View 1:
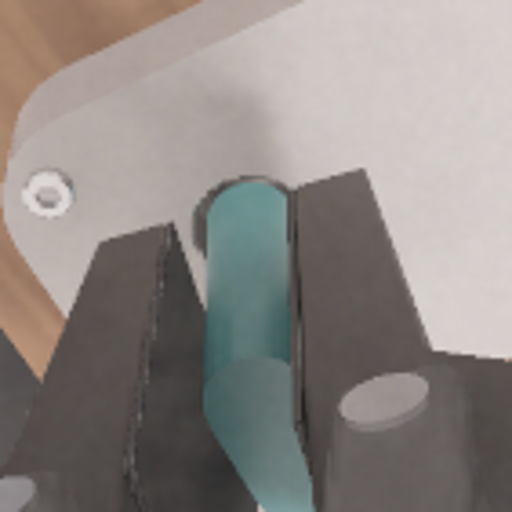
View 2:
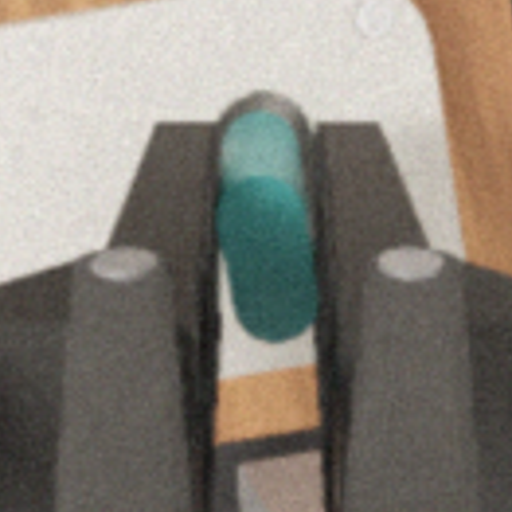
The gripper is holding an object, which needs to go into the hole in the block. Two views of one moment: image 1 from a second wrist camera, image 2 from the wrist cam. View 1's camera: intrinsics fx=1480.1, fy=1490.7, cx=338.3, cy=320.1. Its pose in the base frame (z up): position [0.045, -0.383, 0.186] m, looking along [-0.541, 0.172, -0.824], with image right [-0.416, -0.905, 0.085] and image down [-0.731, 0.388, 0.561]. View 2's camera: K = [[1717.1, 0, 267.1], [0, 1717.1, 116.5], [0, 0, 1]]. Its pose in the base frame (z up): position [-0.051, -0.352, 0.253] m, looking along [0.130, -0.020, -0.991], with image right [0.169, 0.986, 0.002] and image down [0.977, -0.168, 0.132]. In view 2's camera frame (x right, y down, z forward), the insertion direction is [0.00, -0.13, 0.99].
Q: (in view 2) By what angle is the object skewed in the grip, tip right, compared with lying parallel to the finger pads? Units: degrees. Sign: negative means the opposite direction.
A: 0

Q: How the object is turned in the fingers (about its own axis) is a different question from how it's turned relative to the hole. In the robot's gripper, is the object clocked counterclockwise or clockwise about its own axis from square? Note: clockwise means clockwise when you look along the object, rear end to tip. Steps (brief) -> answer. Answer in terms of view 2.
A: Across its tip, its midline runs from x=230, y=190 to x=303, y=177
Square in the fingers, that would run from x=229, y=184 to x=303, y=184
So it's rolled about 10° counterclockwise
Answer: Counterclockwise

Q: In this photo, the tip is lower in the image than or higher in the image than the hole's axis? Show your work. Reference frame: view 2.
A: Tip at x=266, y=184, hole at x=269, y=176
Gap along the axis ≈ 0.6 mm
Pushed straight in, it lands at x=266, y=183
Its miss has a component of 6.9 px down in the image
Scale that way ≈ 9.27 px/mm
Offset = 6.9 / 9.27 = 0.7 mm
Answer: Lower

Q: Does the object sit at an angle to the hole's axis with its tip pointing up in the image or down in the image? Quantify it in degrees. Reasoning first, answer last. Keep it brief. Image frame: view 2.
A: Tip at x=266, y=184
20 mm back along its center line: x=267, y=234
If it were straight, that would be at x=267, y=220
The difference has a component of 14.5 px down in the image
At about 10.39 px/mm, that's 14.5 / 10.39 = 1.4 mm
Its rear end leans asin(1.4 / 20) = 4° that way, so its tip points up in the image
Answer: 4° up
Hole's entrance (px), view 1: x=270, y=262
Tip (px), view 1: x=271, y=258
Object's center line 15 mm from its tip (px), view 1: x=276, y=346
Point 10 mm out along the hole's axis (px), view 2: x=270, y=192
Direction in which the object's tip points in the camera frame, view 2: [0.00, -0.20, 0.98]
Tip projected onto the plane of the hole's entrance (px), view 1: x=271, y=255
